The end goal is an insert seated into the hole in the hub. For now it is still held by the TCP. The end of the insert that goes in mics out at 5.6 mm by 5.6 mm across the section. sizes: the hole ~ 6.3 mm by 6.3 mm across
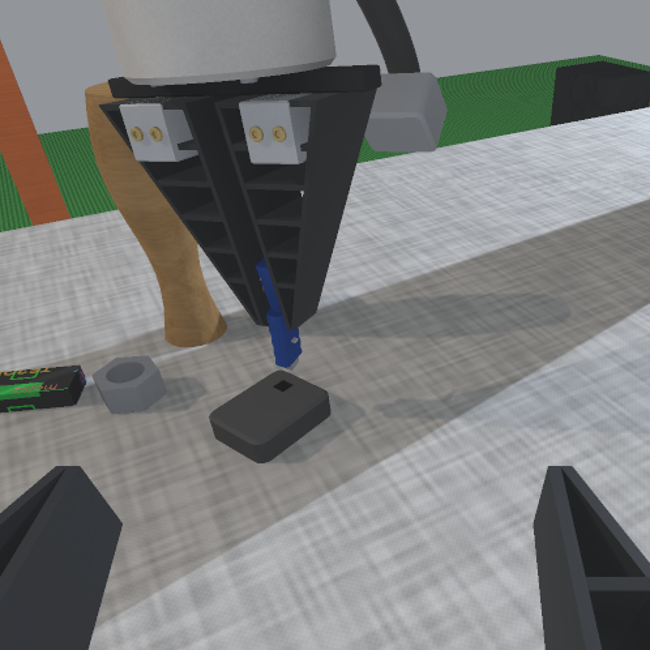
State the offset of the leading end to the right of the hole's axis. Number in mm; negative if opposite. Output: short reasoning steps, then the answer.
Leading end at [290, 367], hole at [283, 385]
Gap along the axis ≈ 11.7 mm
Pushed straight in, it lands at [295, 389]
Its miss has a component of 10.8 px to the right
Scale that way ≈ 2.31 px/mm
Offset = 10.8 / 2.31 = 4.7 mm
=> 4.7

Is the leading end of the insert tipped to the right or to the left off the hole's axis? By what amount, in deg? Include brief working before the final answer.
Leading end at [290, 367]
30 mm back along its center line: [280, 310]
If it were straight, that would be at [279, 305]
The difference has a component of 0.7 px to the right
At about 2.58 px/mm, that's 0.7 / 2.58 = 0.3 mm
Its top leans asin(0.3 / 30) = 1° that way, so its leading end points to the left
=> 1° left

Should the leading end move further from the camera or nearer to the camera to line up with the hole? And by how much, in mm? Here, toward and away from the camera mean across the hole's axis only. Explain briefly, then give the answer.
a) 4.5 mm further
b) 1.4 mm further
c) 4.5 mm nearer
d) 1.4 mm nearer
Leading end at [290, 367], hole at [283, 385]
Gap along the axis ≈ 11.7 mm
Pushed straight in, it lands at [295, 389]
Its miss has a component of 5.9 px nearer to the camera
Scale that way ≈ 1.32 px/mm
Offset = 5.9 / 1.32 = 4.5 mm
=> a

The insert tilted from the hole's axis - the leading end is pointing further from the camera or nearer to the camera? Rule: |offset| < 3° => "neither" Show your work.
If it were straight, the insert would be seen about 56° from end-on
It's seen about 49° from end-on
Its top leans 56 - 49 = 7° nearer to the camera, so its leading end points further from the camera
=> further
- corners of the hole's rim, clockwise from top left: [273, 386], [283, 379], [293, 384], [283, 391]
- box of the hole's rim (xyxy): [273, 379, 293, 391]
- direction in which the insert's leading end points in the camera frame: [-0.03, 0.69, 0.73]
